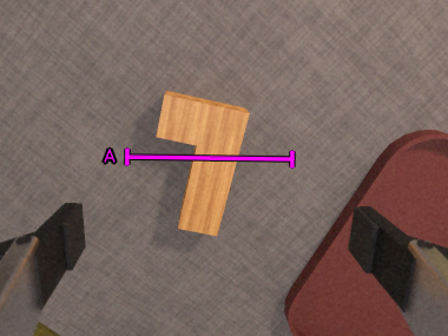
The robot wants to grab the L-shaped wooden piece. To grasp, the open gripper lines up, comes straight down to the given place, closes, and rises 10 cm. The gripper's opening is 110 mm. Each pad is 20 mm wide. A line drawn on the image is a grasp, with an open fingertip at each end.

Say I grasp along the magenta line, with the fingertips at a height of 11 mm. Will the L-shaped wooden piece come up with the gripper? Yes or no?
Yes
